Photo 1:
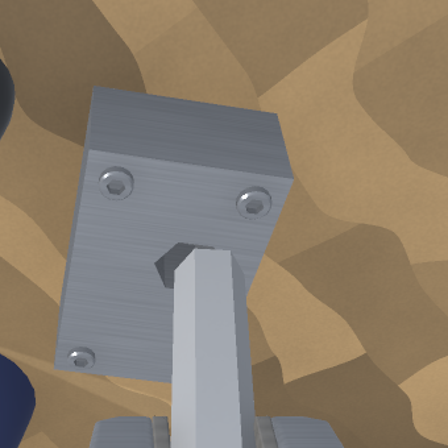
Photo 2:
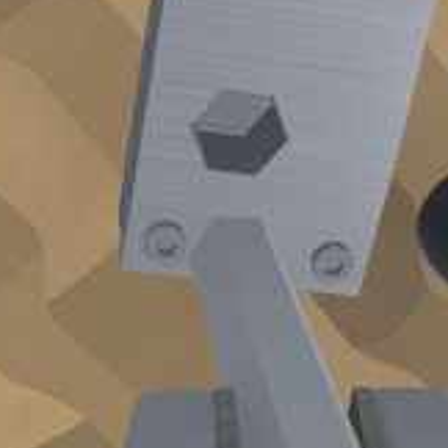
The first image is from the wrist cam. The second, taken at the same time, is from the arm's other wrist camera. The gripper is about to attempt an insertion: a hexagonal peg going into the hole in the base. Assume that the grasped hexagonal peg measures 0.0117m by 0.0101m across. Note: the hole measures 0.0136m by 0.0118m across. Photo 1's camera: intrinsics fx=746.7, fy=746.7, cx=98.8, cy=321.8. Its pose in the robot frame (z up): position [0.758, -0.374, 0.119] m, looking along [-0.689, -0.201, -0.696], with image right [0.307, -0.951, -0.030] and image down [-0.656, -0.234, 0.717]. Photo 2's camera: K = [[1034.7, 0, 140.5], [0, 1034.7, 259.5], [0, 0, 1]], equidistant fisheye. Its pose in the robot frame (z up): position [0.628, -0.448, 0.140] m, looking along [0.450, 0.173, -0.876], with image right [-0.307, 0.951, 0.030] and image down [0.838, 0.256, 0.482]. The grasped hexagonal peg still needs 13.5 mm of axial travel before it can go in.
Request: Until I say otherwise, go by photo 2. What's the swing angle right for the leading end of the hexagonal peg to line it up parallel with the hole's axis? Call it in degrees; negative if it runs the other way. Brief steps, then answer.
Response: Leading end at [234, 253]
30 mm back along its center line: [281, 392]
If it were straight, that would be at [265, 393]
The difference has a component of 15.3 px right
At about 9.74 px/mm, that's 15.3 / 9.74 = 1.6 mm
Its back end leans asin(1.6 / 30) = 3° that way, so its leading end points left
So: 3
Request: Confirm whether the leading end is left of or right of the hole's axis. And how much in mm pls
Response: 4.7 mm left
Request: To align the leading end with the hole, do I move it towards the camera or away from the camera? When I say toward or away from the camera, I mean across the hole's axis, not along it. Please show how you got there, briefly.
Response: Photo 2: leading end at [234, 253], hole at [239, 133]
Photo 1: leading end at [209, 272], hole at [189, 267]
Let g be the gap along the axis, d the offset away from photo 2's camera, and s the offset to the right in photo 2
s ≈ -4.7 mm
In photo 2 it looks 14.4 mm out along the axis: 0.39 g + 0.92 d + 0.04 s = 14.4
In photo 1 it looks 1.1 mm out along the axis: 0.67 g - 0.74 d + 0.1 s = 1.1
Solving: g = 13.5 mm, d = 10.1 mm
So: Towards
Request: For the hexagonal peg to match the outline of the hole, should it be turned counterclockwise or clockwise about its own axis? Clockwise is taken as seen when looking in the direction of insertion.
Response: Clockwise
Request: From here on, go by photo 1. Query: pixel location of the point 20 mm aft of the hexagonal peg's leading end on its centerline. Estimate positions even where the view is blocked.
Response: [211, 362]
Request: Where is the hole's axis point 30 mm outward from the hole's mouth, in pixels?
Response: [198, 390]
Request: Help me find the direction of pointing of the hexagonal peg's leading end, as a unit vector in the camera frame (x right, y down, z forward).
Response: [0.08, -0.72, 0.69]
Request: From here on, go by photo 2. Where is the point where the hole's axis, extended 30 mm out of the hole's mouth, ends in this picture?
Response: [271, 236]
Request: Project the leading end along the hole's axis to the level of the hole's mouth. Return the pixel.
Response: [223, 207]
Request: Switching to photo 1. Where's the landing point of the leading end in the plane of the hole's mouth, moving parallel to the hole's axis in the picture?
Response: [203, 222]
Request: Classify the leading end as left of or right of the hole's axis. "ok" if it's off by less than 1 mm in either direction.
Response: Right
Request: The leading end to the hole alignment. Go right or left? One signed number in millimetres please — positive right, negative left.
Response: -3.5
